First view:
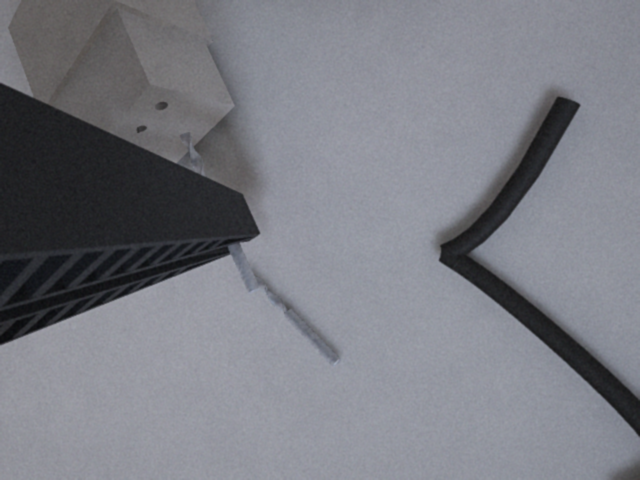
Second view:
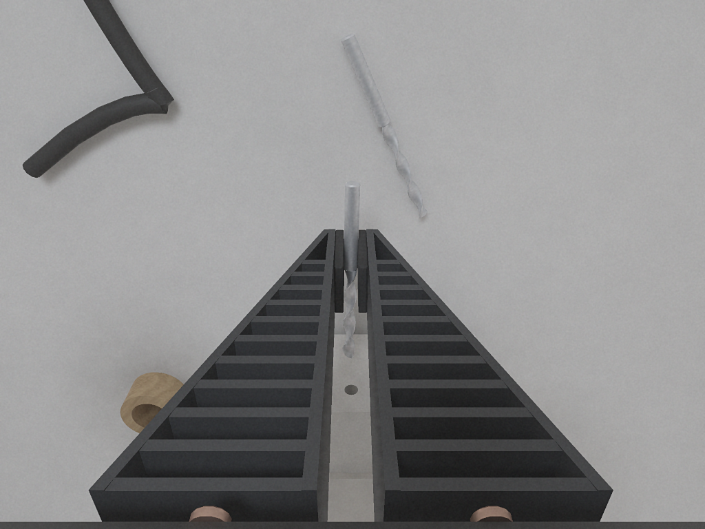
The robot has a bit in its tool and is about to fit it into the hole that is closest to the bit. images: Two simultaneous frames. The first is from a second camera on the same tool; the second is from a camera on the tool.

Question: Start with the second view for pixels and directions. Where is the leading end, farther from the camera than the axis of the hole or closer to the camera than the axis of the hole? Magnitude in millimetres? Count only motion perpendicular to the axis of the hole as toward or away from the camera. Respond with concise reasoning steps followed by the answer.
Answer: The second view: leading end at [348, 355], hole at [351, 389]
The first view: leading end at [184, 134], hole at [161, 106]
Let g be the gap along the axis, d the offset away from the second view's camera, and s the offset to the right in the second view
s ≈ -0.9 mm
In the second view it looks 11.0 mm out along the axis: 0.7 g + 0.71 d = 11.0
In the first view it looks 3.5 mm across the axis (right is positive): 0.69 d - 0.73 s = 3.5
Solving: g = 11.5 mm, d = 4.1 mm
Answer: 4.1 mm farther

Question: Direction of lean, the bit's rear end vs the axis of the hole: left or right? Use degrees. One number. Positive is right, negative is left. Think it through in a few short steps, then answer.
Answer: Leading end at [348, 355]
50 mm back along its center line: [351, 215]
If it were straight, that would be at [348, 217]
The difference has a component of 3.8 px right
At about 3.61 px/mm, that's 3.8 / 3.61 = 1.1 mm
Its rear end leans asin(1.1 / 50) = 1° that way, so its leading end points left
Answer: 1

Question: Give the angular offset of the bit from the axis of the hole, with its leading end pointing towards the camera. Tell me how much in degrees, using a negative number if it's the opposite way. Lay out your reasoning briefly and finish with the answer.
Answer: If it were straight, the bit would be seen about 48° from end-on
It's seen about 50° from end-on
Its rear end leans 50 - 48 = 2° farther from the camera, so its leading end points closer to the camera
Answer: 2

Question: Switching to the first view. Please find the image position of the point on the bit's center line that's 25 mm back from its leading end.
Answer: [213, 198]

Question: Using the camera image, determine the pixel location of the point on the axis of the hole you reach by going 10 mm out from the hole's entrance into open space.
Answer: [172, 130]

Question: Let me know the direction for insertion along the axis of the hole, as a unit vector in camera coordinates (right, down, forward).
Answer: [-0.42, -0.89, 0.17]

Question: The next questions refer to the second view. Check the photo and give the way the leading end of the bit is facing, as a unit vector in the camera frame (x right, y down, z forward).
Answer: [-0.02, 0.87, 0.50]

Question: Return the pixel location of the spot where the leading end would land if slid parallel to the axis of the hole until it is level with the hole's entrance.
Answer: [348, 380]

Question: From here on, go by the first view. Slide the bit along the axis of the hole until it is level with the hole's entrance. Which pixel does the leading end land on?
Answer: [172, 106]

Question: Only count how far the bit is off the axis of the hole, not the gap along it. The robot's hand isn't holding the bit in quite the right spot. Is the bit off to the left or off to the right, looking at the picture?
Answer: It's off to the right.

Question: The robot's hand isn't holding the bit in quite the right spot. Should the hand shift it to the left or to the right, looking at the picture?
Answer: It should shift it to the left.
